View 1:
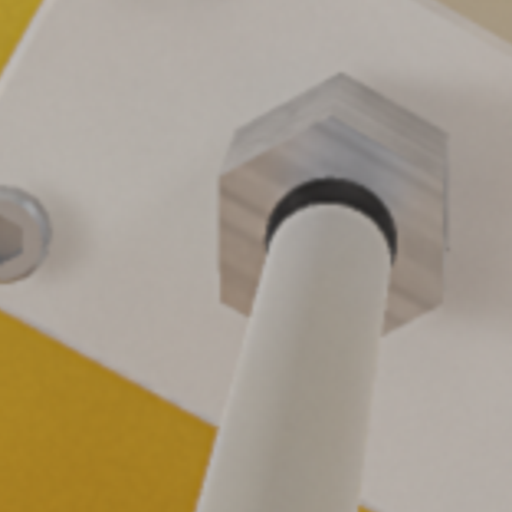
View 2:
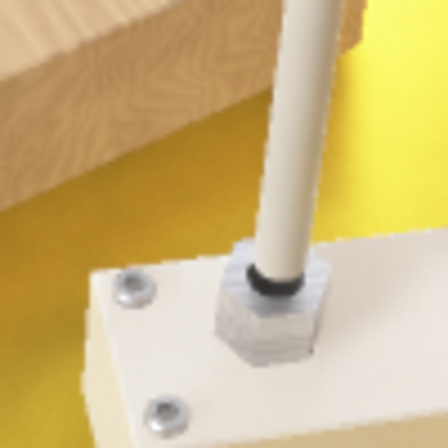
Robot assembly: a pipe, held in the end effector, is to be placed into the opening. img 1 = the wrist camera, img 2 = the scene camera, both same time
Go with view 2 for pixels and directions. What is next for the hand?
It's lined up and straight, so guide it straight in.
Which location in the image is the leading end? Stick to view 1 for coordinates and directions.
(329,263)
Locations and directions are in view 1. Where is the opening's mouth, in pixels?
(331,241)
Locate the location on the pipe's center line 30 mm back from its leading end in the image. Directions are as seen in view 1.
(295,428)
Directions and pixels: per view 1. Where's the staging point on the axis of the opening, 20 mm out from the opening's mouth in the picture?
(310,340)
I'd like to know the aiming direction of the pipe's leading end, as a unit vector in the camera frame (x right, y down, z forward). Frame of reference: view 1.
[-0.05, -0.27, 0.96]
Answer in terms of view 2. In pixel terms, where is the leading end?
(280,260)
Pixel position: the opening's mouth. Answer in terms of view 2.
(276,275)
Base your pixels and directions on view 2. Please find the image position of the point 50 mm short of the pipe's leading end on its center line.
(311,26)
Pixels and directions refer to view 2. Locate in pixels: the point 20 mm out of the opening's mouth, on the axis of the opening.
(288,187)
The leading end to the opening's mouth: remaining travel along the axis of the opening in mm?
3.9 mm
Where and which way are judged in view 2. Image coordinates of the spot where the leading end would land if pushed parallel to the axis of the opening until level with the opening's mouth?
(278,276)
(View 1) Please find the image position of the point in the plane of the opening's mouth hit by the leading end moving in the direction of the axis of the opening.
(332,245)
